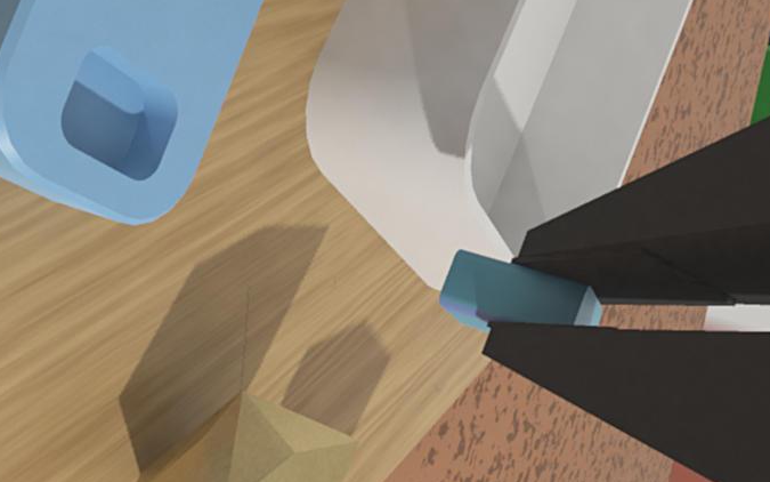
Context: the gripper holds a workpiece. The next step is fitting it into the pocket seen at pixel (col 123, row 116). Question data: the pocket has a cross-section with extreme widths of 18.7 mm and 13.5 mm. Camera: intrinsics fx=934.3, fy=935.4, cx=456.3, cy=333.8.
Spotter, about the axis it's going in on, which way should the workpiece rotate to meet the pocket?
Counterclockwise
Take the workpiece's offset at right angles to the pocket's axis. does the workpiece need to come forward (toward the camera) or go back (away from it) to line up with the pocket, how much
forward, 43.6 mm
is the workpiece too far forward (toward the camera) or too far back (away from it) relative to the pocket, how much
too far back, 43.6 mm
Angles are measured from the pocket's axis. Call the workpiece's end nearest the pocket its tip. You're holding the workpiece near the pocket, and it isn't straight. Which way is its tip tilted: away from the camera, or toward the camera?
toward
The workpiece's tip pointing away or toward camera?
toward
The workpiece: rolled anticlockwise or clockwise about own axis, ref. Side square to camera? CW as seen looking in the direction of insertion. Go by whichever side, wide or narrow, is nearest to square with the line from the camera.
clockwise
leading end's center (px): (460, 287)
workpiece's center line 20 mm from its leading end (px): (577, 322)
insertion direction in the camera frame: [-0.88, -0.29, 0.39]
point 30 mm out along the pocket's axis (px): (309, 165)
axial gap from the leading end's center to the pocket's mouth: 0.0344 m
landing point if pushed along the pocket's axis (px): (288, 235)
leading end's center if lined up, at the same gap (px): (340, 174)
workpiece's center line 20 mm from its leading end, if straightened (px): (575, 322)
